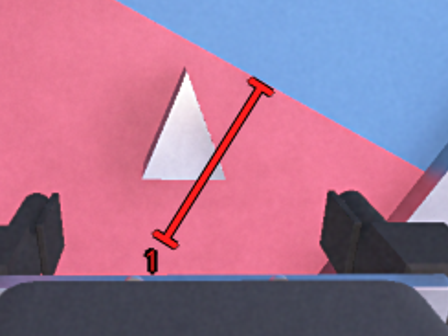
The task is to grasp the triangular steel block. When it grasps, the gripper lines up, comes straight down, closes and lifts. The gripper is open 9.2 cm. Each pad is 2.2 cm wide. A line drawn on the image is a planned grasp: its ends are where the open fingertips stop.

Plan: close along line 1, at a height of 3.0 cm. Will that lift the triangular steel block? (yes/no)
no
